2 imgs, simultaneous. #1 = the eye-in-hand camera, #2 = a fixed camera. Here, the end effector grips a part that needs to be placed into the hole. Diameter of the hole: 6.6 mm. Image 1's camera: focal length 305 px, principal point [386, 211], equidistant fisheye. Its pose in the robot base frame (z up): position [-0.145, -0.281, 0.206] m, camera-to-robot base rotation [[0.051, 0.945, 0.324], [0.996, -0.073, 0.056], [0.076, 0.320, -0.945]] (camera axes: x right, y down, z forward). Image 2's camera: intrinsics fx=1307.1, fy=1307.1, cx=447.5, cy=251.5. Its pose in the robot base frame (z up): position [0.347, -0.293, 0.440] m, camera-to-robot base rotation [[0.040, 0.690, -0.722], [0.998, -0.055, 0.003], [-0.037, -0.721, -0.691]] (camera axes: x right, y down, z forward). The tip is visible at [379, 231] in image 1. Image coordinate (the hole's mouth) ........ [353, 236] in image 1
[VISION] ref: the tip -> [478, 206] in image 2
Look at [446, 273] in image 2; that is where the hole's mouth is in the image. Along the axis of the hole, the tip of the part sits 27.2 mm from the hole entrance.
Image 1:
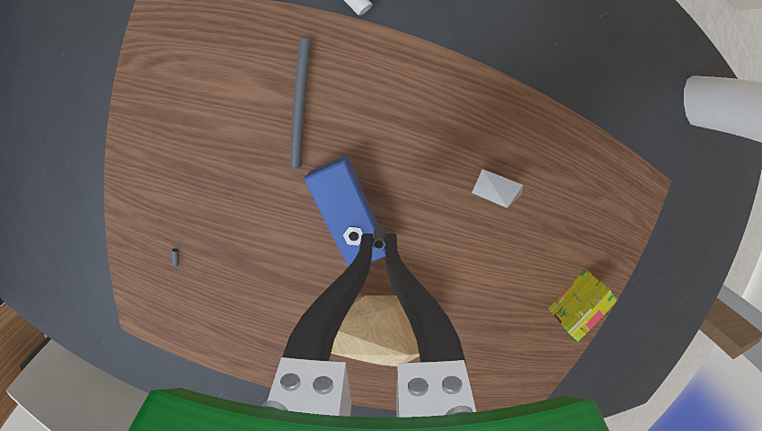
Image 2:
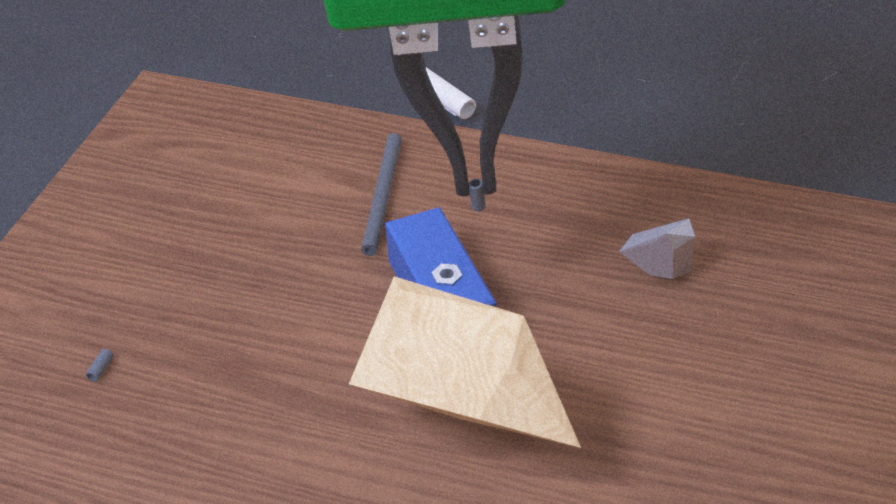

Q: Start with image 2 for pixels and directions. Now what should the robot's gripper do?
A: Swing the part's back end 4.5° to the right and 3.9° away from the viewer, pivoting on its tip. Move the part 15.4 mm to the left and 13.7 mm toward the viewer. Then slide it straight in.
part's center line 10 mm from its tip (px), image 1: [379, 240]
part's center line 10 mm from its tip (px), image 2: [476, 190]
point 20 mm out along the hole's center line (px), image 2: [445, 241]
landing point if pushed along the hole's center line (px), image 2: [480, 251]
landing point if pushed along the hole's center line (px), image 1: [377, 214]
